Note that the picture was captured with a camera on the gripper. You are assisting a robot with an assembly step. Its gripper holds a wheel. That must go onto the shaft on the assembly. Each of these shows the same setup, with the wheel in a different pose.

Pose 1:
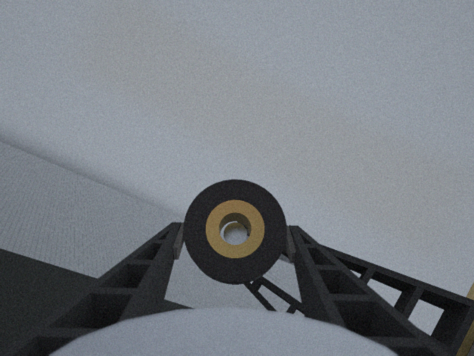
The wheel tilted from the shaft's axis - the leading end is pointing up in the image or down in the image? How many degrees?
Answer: Down, 1°
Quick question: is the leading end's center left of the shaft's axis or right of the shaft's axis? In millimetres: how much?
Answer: 0.0 mm
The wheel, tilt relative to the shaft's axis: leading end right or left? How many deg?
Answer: Left, 2°
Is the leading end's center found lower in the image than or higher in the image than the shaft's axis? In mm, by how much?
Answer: Lower, 1.6 mm
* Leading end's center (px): (234, 235)
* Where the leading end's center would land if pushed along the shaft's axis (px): (235, 237)
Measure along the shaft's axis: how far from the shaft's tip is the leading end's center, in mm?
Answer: Unclear from nearly end-on: about 0 to 7 mm. A side view would help.

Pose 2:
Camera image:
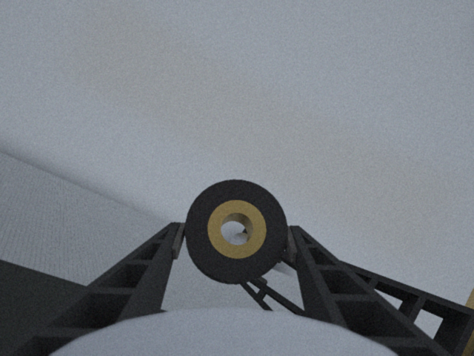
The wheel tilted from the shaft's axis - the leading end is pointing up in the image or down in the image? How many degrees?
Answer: 0°
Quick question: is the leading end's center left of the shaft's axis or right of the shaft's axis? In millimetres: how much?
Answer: Left, 3.8 mm
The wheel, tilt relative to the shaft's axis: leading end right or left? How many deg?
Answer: Left, 6°
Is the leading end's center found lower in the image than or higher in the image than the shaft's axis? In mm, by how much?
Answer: Higher, 2.0 mm
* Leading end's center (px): (233, 235)
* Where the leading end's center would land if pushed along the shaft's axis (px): (233, 239)
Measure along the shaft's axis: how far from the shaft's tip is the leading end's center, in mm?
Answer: Unclear from nearly end-on: about 0 to 11 mm. A side view would help.

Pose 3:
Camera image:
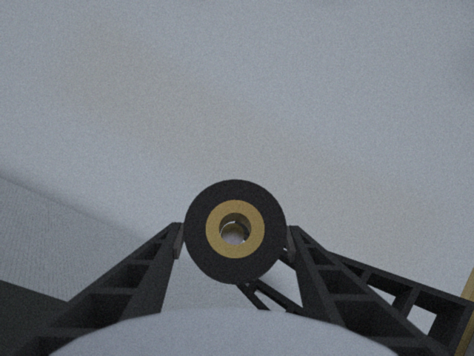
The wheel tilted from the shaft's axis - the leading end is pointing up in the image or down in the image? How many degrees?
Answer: Up, 3°
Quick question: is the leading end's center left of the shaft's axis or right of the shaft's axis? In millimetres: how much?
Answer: Right, 0.9 mm
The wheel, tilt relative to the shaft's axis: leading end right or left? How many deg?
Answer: Right, 2°
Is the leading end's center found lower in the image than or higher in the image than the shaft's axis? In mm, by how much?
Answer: Lower, 1.2 mm
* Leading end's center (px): (234, 235)
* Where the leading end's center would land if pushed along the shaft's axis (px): (234, 237)
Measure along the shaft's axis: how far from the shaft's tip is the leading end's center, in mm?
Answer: Unclear from nearly end-on: about 0 to 6 mm. A side view would help.

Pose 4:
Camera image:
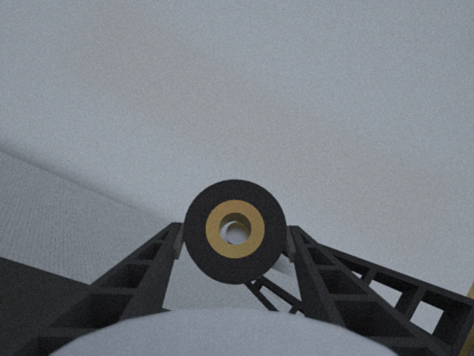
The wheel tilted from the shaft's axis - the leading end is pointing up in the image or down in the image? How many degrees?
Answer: 0°
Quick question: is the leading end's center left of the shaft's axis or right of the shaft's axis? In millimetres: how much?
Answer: Left, 1.2 mm
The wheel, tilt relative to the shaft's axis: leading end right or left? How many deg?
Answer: 0°
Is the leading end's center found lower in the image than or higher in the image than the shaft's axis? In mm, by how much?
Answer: Lower, 1.6 mm
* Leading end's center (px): (234, 235)
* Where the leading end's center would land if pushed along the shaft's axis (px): (234, 237)
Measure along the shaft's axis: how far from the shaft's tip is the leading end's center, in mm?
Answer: Unclear from nearly end-on: about 0 to 6 mm. A side view would help.

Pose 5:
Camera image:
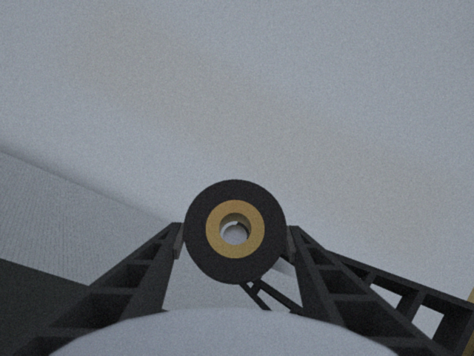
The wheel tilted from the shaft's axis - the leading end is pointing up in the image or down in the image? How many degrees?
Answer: 0°
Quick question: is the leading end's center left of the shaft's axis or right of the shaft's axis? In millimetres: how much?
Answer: 0.0 mm
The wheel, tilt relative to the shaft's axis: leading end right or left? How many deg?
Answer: 0°
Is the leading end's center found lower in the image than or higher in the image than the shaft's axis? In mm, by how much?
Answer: 0.0 mm
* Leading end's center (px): (234, 235)
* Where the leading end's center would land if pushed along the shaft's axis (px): (234, 236)
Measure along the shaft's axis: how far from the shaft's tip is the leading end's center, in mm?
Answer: Unclear from nearly end-on: about 0 to 4 mm. A side view would help.

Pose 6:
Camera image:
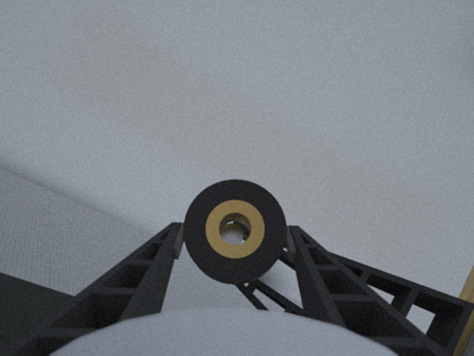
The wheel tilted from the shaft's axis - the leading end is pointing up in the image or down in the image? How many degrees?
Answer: Up, 2°
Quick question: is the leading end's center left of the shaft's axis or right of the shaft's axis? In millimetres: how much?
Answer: Right, 1.4 mm
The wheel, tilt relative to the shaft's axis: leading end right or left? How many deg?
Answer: Right, 2°
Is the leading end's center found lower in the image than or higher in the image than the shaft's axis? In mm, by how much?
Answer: Lower, 0.9 mm
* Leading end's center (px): (234, 235)
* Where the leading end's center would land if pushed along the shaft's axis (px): (234, 236)
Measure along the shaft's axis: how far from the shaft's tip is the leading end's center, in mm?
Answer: Unclear from nearly end-on: about 0 to 5 mm. A side view would help.

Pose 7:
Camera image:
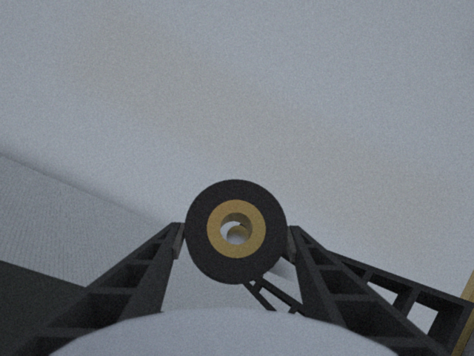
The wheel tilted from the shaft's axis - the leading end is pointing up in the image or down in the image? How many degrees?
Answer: 0°
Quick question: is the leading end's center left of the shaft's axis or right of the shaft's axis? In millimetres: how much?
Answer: Left, 1.9 mm
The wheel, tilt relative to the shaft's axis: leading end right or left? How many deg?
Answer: Left, 4°
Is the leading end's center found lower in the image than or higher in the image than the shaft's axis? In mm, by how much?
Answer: Lower, 1.5 mm
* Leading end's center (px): (233, 236)
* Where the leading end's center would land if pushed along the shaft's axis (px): (233, 239)
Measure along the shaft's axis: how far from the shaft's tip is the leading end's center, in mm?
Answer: Unclear from nearly end-on: about 0 to 12 mm. A side view would help.

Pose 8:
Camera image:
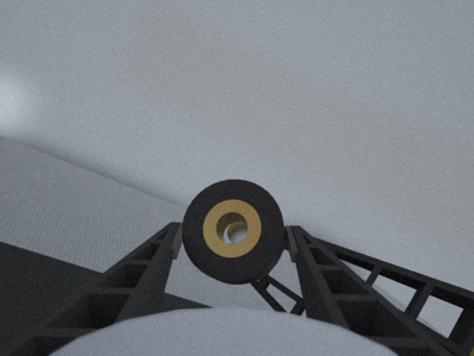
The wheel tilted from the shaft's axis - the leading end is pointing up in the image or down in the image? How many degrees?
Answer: Down, 1°
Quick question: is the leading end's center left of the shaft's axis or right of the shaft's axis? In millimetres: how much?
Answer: Right, 0.4 mm
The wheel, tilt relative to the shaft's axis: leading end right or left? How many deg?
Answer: Right, 1°
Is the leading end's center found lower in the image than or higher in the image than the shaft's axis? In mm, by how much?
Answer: Lower, 2.4 mm
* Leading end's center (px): (238, 236)
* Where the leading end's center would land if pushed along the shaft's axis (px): (239, 238)
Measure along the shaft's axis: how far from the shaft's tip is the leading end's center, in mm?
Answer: Unclear from nearly end-on: about 0 to 8 mm. A side view would help.
